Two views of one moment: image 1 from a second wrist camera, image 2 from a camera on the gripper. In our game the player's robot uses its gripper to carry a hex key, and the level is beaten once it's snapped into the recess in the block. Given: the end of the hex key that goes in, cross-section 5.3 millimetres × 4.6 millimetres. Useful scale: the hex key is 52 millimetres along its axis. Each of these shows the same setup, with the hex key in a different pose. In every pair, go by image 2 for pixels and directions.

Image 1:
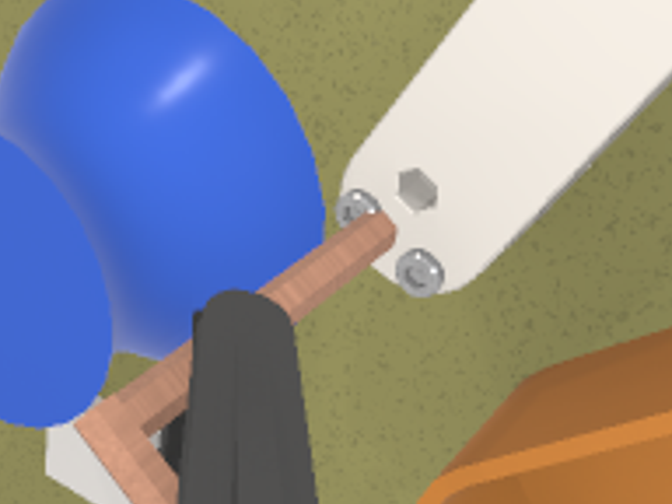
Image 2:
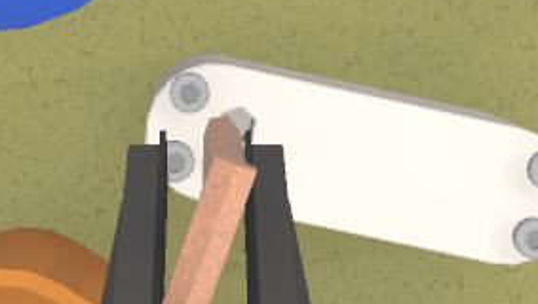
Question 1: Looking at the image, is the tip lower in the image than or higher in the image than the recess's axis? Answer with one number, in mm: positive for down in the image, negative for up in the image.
-0.1

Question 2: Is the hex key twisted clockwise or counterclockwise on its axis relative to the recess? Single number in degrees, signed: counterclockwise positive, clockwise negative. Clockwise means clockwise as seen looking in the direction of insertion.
-7

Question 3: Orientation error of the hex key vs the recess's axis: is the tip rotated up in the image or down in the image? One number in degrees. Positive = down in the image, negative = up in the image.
1

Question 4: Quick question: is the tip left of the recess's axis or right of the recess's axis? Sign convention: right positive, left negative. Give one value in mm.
-2.7

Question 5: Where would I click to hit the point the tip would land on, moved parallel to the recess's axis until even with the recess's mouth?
[219, 126]

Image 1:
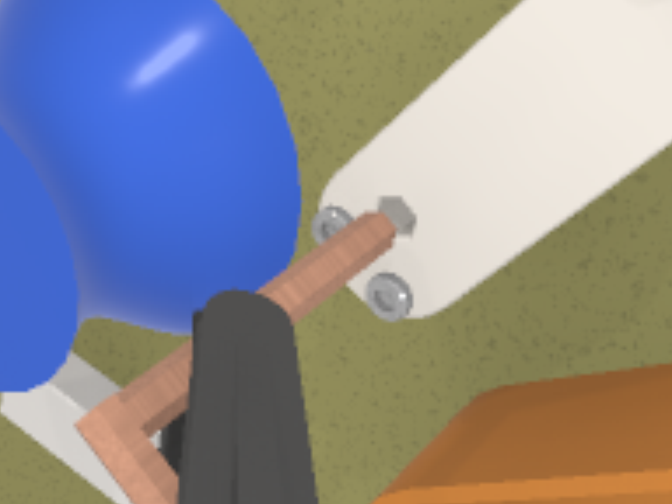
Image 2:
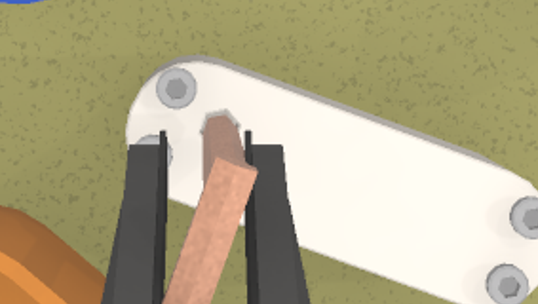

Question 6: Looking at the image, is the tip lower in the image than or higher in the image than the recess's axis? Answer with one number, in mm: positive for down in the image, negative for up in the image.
-0.1

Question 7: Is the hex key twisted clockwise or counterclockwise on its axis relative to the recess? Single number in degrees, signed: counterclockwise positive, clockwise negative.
0

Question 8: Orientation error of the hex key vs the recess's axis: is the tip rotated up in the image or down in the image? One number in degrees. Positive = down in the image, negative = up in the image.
0

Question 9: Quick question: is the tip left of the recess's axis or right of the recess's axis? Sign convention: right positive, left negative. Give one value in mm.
0.0

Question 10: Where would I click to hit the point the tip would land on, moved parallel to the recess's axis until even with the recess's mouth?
[219, 128]
